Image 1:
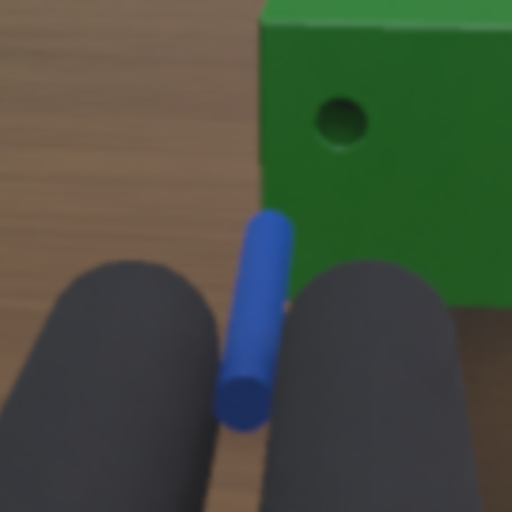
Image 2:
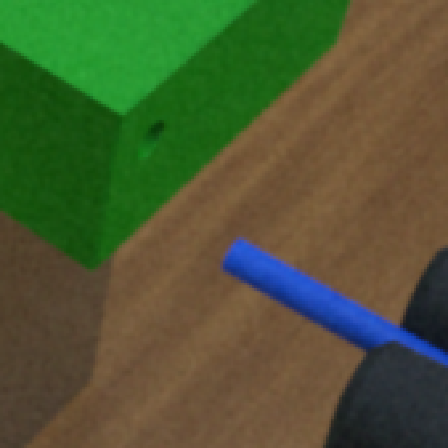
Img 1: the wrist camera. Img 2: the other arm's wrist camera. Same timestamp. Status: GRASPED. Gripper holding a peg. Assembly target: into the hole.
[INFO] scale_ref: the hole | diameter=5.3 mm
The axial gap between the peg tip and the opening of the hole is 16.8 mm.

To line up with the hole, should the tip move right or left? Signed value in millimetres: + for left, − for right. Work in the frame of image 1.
-4.0

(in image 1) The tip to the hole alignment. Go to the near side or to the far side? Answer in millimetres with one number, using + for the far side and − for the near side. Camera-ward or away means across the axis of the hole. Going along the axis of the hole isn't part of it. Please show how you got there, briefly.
Image 1: tip at (268, 234), hole at (341, 123)
Image 2: tip at (231, 254), hole at (151, 140)
Let g be the gap along the axis, d the offset away from image 1's camera, and s the offset to the right in image 1
s ≈ -4.0 mm
In image 1 it looks 11.1 mm out along the axis: 0.36 g + 0.93 d + 0.03 s = 11.1
In image 2 it looks 15.7 mm out along the axis: 0.94 g + 0.19 d + 0.28 s = 15.7
Solving: g = 16.8 mm, d = 5.6 mm
Answer: -5.6
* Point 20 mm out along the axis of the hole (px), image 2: (284, 220)
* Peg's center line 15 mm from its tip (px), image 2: (341, 316)
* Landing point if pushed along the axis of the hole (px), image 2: (122, 185)
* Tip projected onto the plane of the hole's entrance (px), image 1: (290, 163)

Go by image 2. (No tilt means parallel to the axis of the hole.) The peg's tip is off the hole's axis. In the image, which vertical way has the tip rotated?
Down

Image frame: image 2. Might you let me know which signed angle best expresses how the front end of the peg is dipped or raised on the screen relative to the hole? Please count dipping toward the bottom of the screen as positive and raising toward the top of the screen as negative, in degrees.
+3°
